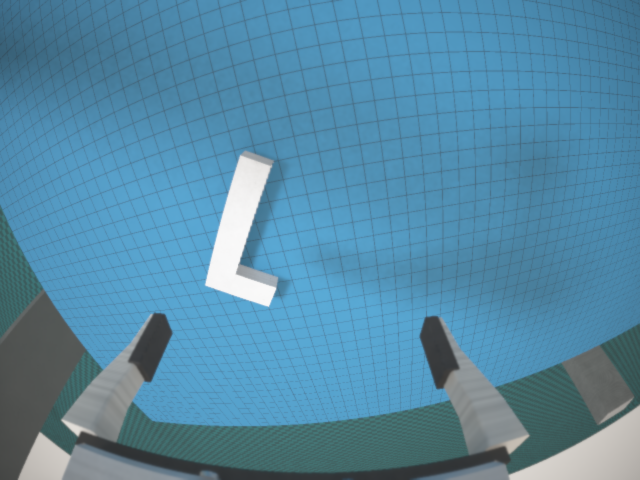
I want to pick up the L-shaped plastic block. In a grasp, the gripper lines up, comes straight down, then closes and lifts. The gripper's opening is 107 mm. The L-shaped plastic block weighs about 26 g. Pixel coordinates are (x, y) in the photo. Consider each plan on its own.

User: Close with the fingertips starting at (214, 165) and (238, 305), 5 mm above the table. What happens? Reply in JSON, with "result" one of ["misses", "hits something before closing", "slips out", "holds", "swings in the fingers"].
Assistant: {"result": "slips out"}

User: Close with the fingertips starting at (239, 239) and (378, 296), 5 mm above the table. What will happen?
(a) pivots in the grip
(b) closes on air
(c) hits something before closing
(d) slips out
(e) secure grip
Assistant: c

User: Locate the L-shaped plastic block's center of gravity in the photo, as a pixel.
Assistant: (239, 242)

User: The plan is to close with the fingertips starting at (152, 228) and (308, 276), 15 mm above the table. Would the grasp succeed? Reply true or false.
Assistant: false

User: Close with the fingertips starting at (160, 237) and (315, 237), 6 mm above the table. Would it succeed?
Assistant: Yes

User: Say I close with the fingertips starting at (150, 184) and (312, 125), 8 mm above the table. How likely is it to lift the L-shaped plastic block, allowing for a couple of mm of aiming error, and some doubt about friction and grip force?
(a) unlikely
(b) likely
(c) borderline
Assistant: a
